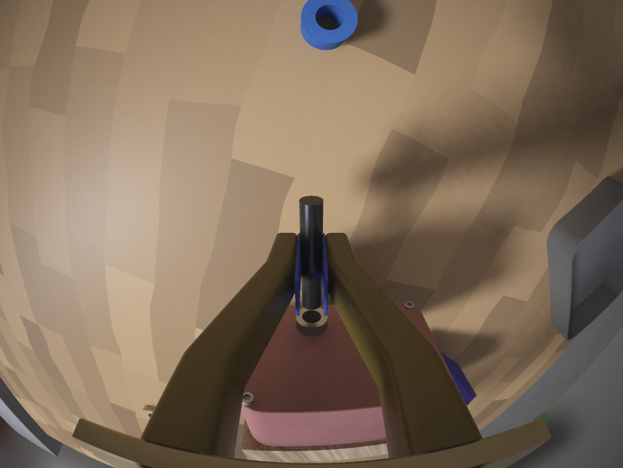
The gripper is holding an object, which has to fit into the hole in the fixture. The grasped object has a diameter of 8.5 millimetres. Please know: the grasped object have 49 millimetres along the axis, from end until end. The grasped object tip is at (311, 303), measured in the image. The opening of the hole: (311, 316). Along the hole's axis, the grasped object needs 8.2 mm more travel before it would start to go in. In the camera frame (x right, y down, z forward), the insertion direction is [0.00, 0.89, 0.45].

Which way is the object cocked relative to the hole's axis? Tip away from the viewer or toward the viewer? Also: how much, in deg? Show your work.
If it were straight, the object would be seen about 49° from end-on
It's seen about 46° from end-on
Its tail end leans 49 - 46 = 3° toward the viewer, so its tip points away from the viewer
Final answer: 3° away
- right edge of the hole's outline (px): (321, 316)
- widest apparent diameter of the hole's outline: 19 px
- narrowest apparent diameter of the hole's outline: 13 px
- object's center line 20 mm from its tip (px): (311, 267)
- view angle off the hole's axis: 47°
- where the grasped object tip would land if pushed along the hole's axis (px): (311, 316)
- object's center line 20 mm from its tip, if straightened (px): (311, 265)
